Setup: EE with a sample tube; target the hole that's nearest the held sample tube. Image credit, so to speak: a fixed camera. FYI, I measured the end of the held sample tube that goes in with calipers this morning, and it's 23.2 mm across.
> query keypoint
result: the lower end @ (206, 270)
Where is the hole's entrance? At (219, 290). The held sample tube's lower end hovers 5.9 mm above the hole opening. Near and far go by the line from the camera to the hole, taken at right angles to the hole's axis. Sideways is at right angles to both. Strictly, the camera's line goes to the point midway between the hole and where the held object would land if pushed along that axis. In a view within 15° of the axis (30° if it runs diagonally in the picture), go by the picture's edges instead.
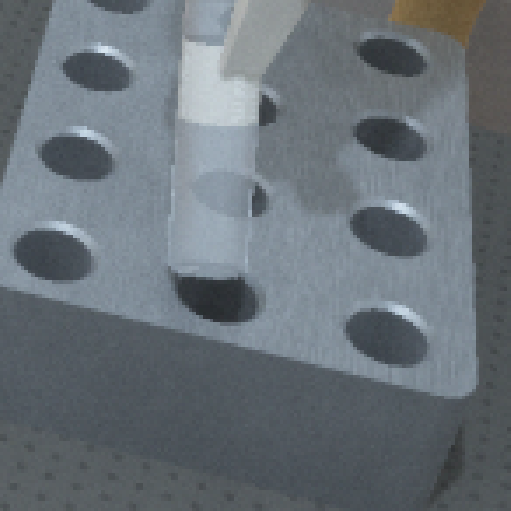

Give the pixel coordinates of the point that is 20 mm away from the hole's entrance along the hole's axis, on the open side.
(234, 240)
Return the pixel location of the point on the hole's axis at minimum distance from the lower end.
(223, 276)
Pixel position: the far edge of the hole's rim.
(226, 266)
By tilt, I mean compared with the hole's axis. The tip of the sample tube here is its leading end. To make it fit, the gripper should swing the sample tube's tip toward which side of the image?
Left
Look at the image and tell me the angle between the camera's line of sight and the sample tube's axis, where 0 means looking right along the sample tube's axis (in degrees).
75.4
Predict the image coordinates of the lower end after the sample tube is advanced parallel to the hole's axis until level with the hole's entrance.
(202, 284)
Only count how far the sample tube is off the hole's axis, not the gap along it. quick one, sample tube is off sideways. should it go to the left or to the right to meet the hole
to the right
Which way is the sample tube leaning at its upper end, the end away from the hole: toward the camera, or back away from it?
Back away from it
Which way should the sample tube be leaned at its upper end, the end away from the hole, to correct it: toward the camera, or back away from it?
Toward the camera
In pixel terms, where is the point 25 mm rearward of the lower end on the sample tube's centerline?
(212, 188)
